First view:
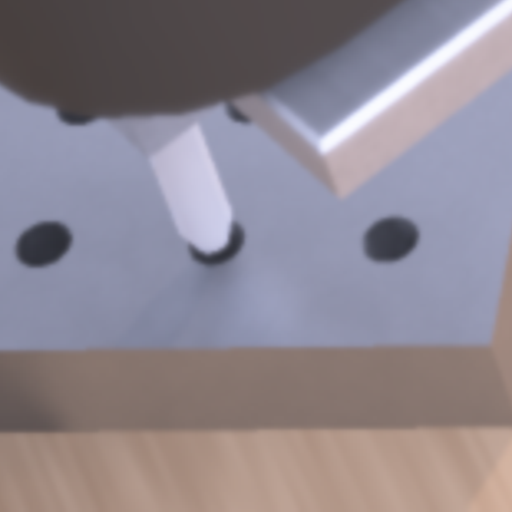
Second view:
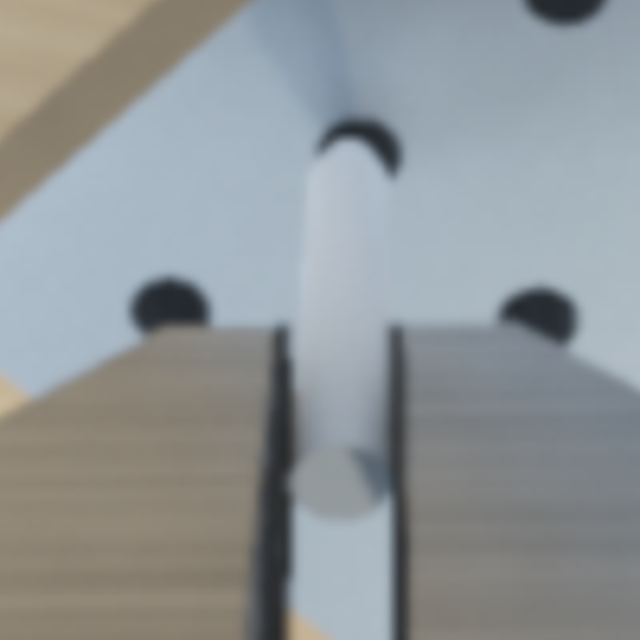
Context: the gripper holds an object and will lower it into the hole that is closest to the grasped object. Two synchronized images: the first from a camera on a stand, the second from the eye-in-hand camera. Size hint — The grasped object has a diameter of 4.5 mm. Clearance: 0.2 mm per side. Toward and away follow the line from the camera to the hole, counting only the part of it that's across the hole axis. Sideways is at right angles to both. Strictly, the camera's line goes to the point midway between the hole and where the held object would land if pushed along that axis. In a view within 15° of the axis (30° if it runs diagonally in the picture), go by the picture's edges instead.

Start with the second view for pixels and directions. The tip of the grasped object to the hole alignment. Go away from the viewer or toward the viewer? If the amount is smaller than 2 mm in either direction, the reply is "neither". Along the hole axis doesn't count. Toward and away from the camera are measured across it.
neither
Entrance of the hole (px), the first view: (216, 241)
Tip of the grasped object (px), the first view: (211, 239)
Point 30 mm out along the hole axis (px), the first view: (120, 19)
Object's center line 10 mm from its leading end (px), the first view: (183, 166)
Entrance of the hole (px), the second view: (359, 156)
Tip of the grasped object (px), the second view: (348, 161)
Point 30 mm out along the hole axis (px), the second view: (356, 484)
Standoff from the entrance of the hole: 1.4 mm
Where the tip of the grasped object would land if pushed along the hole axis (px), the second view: (348, 148)
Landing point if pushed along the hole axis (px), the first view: (216, 249)
